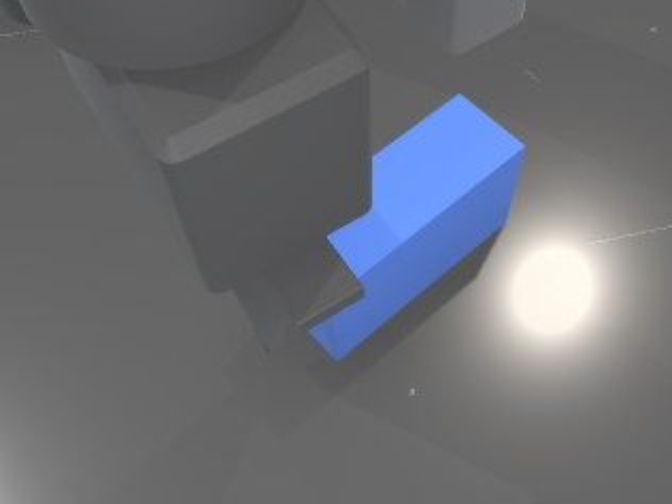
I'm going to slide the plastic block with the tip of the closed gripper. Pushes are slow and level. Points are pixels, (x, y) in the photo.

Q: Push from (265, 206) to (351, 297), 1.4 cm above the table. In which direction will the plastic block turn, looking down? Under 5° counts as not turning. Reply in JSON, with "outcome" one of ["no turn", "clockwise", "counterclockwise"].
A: {"outcome": "counterclockwise"}
